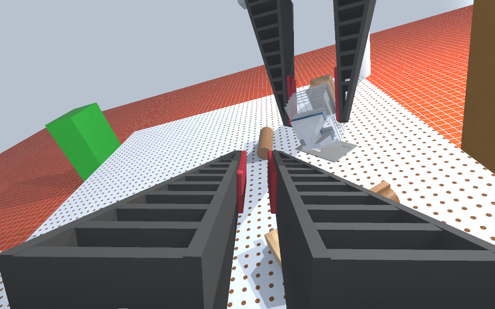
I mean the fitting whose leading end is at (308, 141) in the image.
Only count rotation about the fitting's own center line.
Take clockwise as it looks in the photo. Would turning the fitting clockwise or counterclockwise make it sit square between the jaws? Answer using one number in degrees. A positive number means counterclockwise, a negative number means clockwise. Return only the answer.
-11
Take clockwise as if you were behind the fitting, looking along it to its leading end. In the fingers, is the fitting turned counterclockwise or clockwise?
Clockwise
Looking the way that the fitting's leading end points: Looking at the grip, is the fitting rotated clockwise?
Yes
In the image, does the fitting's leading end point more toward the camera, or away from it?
Toward
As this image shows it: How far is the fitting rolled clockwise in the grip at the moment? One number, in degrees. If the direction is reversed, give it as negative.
-11
